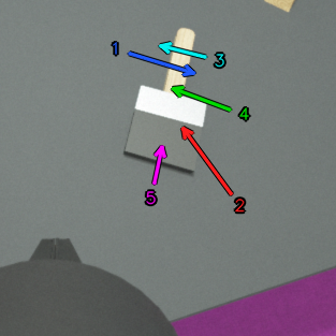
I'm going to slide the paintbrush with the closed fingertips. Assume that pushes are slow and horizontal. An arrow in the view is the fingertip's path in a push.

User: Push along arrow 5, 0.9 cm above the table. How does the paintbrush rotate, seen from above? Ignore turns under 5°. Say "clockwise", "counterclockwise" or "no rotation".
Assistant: no rotation
